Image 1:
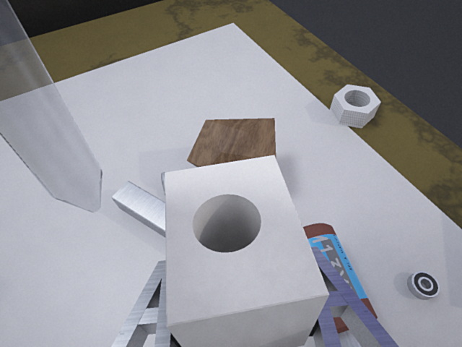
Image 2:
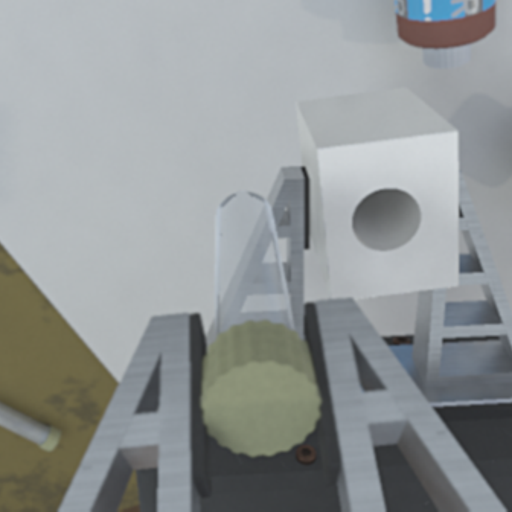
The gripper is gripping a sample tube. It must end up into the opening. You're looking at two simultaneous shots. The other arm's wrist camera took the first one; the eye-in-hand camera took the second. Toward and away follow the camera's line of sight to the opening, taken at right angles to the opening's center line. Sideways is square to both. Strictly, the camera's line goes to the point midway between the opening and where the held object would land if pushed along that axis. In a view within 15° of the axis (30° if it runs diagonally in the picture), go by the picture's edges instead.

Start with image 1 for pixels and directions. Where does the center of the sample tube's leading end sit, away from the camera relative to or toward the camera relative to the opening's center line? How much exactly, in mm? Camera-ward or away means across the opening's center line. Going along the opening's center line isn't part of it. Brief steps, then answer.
Image 1: tip at (94, 207), opening at (226, 221)
Image 2: tip at (242, 196), opening at (386, 220)
Let g be the gap along the axis, d the offset away from image 1's camera, and s the offset to the right in image 1
s ≈ -23.5 mm
In image 1 it looks 6.7 mm out along the axis: 0.56 g + 0.78 d + 0.29 s = 6.7
In image 2 it looks -16.9 mm out along the axis: 0.51 g - 0.86 d + 0.09 s = -16.9
Solving: g = 0.1 mm, d = 17.3 mm
So: Away, 17.3 mm
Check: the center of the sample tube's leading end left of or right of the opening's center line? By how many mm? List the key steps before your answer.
Tip at (94, 207), opening at (226, 221)
Gap along the axis ≈ 0.2 mm
Pushed straight in, it lands at (95, 208)
Its miss has a component of 116.0 px left
Scale that way ≈ 4.93 px/mm
Offset = 116.0 / 4.93 = 23.5 mm
So: Left, 23.5 mm
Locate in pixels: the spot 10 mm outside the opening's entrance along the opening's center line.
(222, 189)
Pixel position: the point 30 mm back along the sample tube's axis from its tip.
(9, 82)
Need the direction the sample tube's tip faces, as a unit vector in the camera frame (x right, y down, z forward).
[0.06, 0.68, 0.73]
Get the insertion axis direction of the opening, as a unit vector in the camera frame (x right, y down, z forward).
[0.06, 0.68, 0.73]
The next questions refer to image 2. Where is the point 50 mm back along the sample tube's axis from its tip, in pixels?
(258, 374)
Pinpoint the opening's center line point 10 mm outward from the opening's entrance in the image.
(400, 244)
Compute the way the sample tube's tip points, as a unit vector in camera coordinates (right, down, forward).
[-0.05, -0.33, 0.94]
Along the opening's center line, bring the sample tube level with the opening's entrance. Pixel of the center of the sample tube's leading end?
(242, 196)
